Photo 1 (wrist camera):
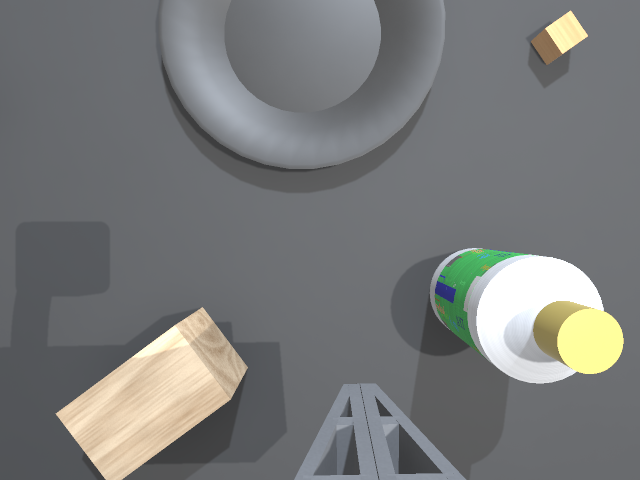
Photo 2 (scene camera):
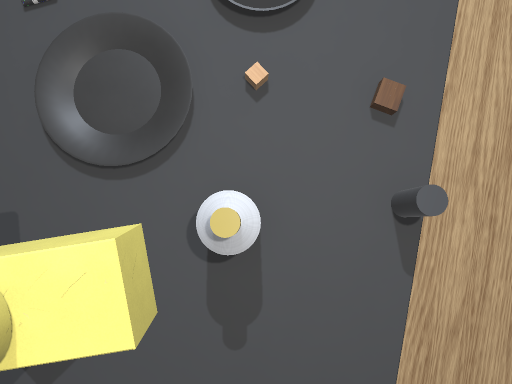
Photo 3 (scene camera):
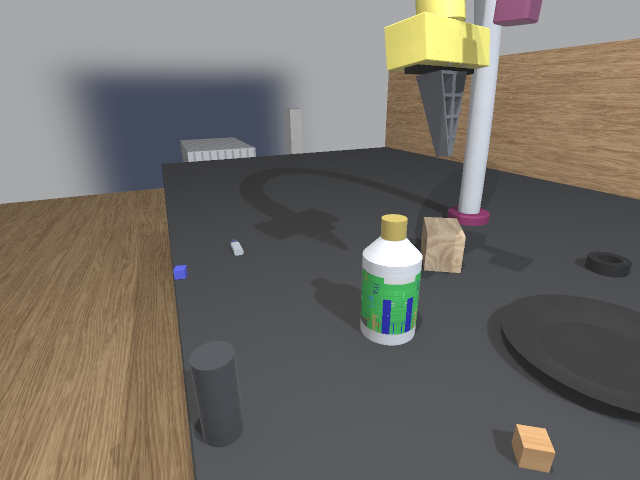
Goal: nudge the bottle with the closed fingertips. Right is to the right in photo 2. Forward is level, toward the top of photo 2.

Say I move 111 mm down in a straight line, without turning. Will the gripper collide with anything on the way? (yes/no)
no
